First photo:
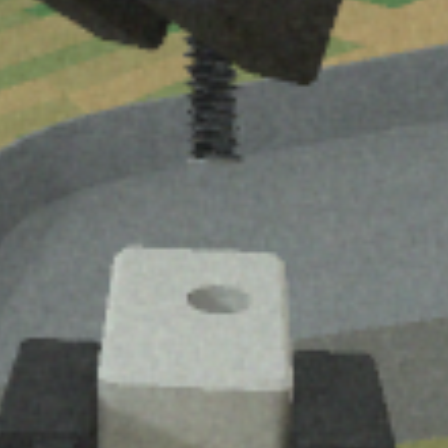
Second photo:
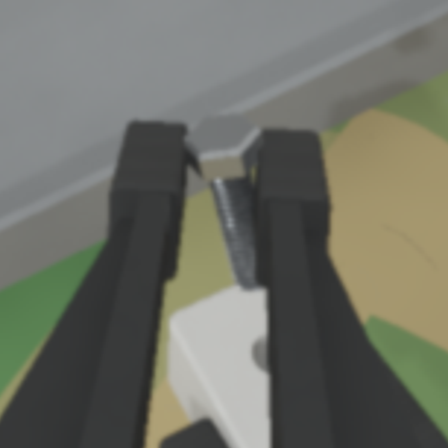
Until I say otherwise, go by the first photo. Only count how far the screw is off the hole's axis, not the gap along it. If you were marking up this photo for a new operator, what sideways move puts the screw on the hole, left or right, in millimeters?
Right, 1.0 mm
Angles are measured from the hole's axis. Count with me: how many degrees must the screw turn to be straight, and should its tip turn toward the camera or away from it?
21 degrees, away from the camera.
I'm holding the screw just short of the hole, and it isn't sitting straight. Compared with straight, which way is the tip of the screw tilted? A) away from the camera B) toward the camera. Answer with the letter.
B
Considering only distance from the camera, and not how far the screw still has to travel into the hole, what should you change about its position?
Move it closer to the camera
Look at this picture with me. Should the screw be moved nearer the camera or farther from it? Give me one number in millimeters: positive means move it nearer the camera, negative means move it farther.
+4.9 mm
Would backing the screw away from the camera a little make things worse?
Yes
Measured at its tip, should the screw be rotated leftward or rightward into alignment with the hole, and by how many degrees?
Leftward, 3°
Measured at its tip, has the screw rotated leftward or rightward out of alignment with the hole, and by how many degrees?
Rightward, 3°
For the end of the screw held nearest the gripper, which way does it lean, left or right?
left
